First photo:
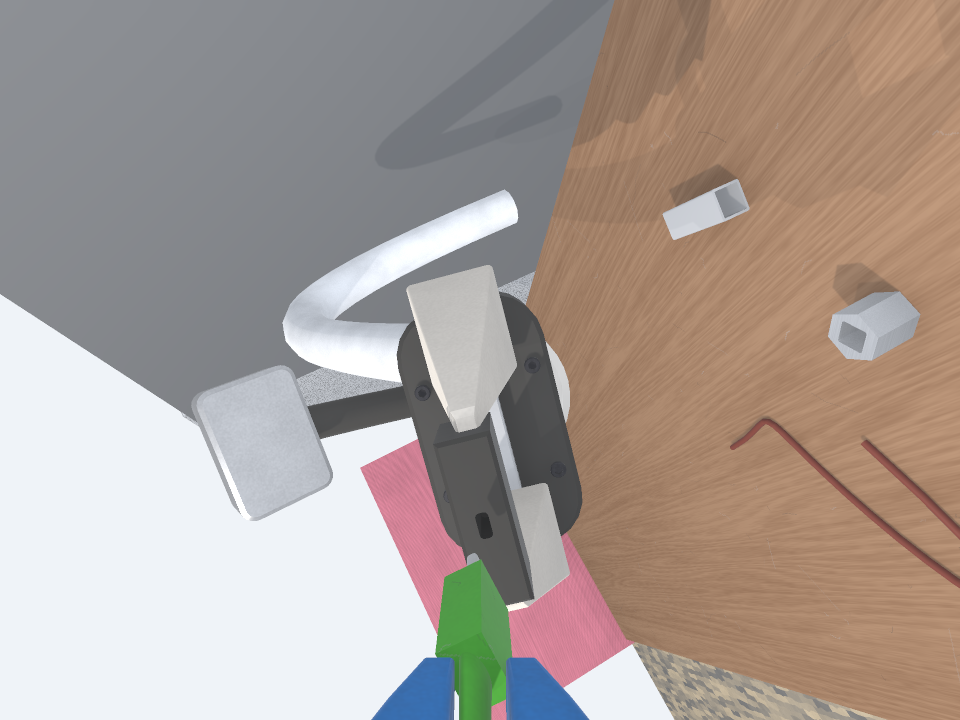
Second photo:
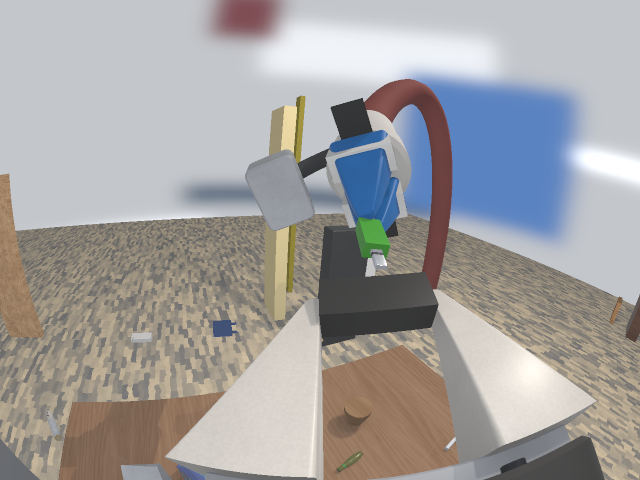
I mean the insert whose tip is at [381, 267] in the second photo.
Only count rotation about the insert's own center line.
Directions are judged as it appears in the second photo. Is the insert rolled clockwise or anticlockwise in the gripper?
Clockwise
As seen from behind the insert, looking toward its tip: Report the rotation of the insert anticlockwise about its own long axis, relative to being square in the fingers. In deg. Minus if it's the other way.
+27
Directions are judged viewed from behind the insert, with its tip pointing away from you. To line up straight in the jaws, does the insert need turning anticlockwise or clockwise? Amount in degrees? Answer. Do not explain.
27 degrees clockwise
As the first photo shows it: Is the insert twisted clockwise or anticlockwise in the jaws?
Anticlockwise
